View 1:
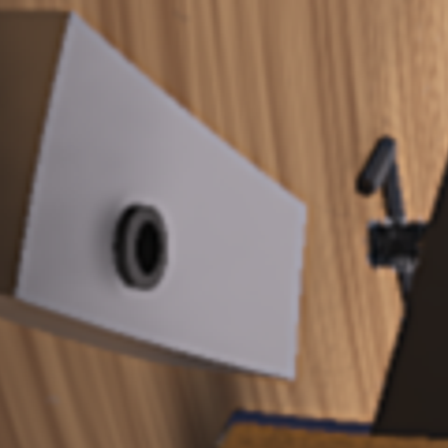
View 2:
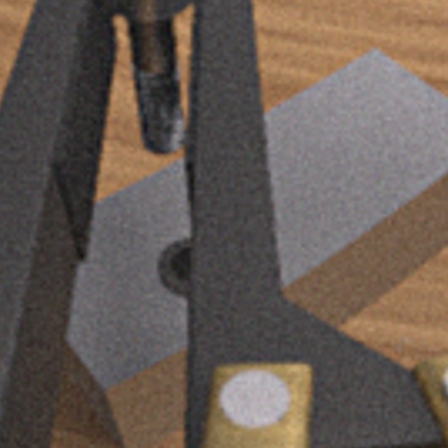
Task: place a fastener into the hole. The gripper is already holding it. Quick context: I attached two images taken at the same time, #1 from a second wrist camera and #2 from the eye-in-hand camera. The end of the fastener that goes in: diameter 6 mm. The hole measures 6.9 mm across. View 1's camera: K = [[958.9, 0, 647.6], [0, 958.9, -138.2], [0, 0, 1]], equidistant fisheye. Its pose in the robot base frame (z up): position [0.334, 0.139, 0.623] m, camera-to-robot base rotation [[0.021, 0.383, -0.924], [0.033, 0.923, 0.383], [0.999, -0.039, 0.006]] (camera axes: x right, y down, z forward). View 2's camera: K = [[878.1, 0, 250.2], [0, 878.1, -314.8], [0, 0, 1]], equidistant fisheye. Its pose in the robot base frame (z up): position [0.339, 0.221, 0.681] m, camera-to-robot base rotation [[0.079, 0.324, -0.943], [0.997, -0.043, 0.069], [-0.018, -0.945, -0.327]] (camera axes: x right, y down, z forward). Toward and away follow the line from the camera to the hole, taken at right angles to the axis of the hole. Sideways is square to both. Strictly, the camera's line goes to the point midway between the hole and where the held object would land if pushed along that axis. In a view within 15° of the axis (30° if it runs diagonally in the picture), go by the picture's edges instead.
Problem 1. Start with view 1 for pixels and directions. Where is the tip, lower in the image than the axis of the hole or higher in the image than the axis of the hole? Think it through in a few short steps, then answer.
Tip at (371, 244), hole at (148, 248)
Gap along the axis ≈ 28.7 mm
Pushed straight in, it lands at (146, 228)
Its miss has a component of 19.0 px toward the top of the picture
Scale that way ≈ 8.2 px/mm
Offset = 19.0 / 8.2 = 2.3 mm
Answer: Higher
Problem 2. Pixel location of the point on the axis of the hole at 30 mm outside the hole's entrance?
(383, 265)
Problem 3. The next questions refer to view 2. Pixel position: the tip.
(163, 140)
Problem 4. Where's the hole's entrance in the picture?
(192, 264)
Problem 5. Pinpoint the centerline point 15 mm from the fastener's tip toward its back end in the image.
(154, 56)
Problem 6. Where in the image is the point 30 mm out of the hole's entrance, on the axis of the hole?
(178, 141)
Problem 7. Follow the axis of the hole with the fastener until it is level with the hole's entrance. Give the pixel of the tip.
(179, 257)
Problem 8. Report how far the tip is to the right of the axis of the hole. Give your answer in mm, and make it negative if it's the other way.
-1.9
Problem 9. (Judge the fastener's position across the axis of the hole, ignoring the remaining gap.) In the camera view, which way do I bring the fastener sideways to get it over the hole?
To the right
